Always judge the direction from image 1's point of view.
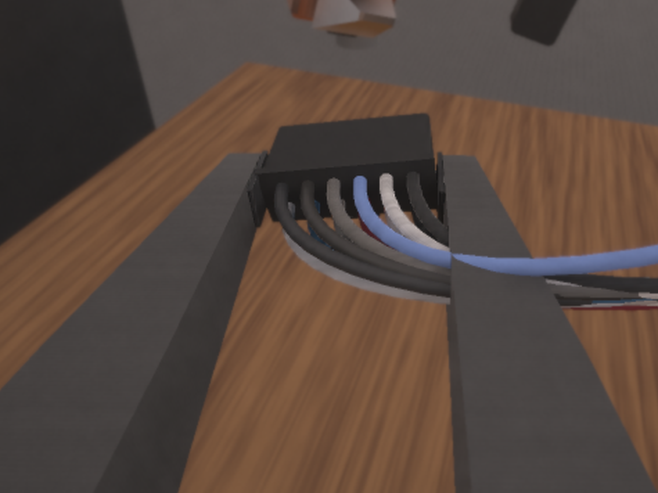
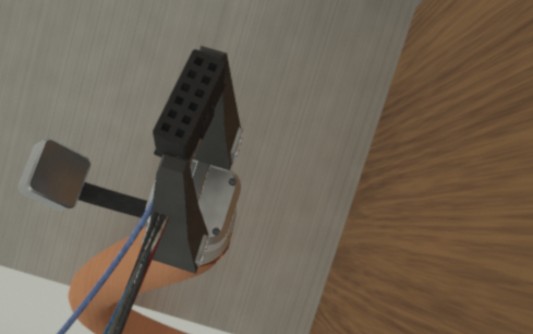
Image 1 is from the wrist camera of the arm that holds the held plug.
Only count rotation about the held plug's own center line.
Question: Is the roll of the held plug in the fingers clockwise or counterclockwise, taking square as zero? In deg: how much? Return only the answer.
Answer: 7° counterclockwise
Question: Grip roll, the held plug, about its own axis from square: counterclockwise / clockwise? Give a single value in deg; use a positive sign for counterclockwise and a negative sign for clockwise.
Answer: 7
